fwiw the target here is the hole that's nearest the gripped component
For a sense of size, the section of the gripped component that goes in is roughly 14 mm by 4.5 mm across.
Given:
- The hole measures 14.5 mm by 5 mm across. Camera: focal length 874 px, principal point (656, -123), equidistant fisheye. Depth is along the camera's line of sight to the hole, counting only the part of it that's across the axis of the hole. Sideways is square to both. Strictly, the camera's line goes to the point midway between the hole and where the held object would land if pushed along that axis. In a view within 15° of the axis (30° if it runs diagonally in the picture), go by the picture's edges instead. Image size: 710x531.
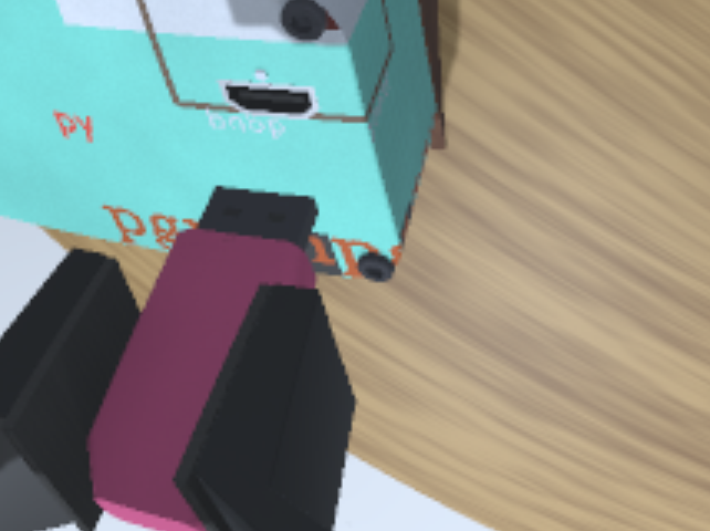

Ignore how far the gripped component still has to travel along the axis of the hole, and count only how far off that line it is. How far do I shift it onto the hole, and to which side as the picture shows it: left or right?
5.8 mm to the left
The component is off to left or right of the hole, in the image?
Right
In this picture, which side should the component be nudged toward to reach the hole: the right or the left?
It should be nudged toward the left.
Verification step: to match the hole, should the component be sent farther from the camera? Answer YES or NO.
YES
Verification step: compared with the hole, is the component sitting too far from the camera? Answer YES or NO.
NO
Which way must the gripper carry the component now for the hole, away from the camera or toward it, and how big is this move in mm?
Away from the camera, 9.1 mm.
